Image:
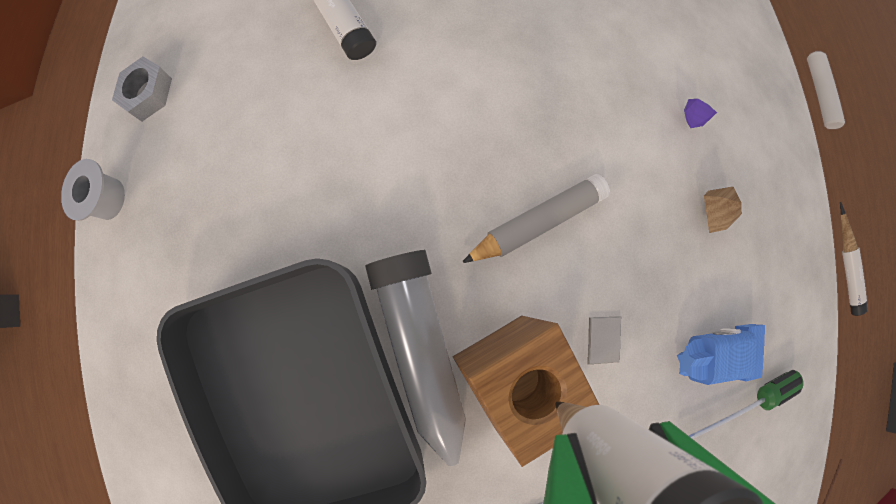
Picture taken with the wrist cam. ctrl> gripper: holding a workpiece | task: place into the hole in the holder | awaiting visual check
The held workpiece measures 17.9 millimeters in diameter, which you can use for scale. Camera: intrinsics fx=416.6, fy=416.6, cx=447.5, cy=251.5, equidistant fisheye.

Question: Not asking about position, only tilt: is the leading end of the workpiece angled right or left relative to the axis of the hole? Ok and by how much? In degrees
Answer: right, 8°

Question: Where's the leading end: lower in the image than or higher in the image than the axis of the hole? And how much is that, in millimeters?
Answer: higher, 2.2 mm
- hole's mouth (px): (538, 395)
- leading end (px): (557, 403)
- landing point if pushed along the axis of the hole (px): (539, 390)
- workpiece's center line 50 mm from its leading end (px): (603, 446)
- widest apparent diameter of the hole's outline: 53 px
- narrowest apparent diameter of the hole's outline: 47 px
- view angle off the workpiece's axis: 18°

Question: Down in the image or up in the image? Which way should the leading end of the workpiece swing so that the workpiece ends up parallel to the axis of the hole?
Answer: up
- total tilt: 9°
